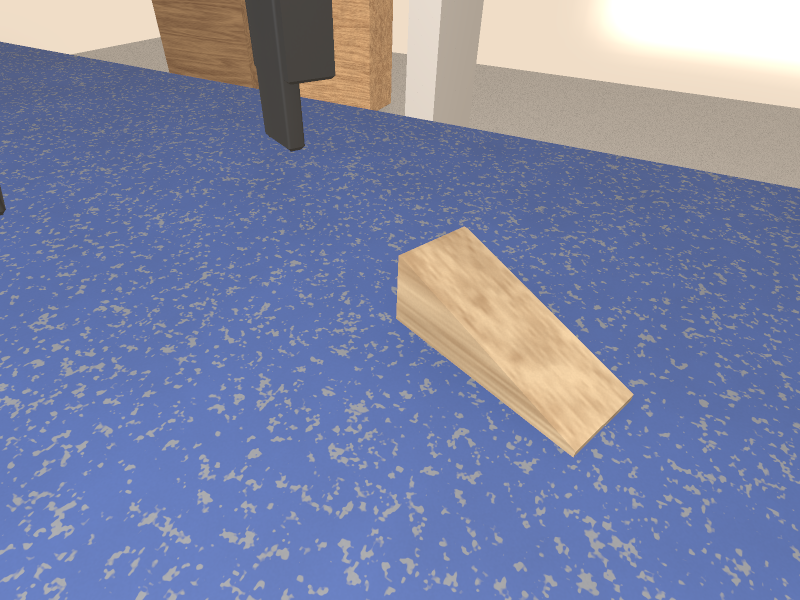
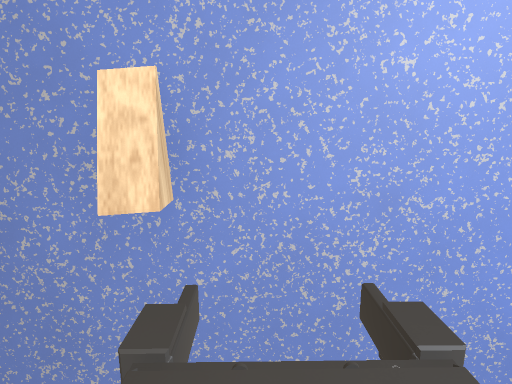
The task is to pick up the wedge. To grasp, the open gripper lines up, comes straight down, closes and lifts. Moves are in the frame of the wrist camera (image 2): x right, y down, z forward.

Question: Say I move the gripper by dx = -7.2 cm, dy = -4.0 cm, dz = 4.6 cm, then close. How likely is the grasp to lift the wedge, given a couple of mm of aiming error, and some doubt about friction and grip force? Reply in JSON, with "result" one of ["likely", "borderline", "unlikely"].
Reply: {"result": "borderline"}

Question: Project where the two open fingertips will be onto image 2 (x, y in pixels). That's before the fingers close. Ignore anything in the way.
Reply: (99, 212) and (222, 211)

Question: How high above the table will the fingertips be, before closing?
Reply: 1.3 cm
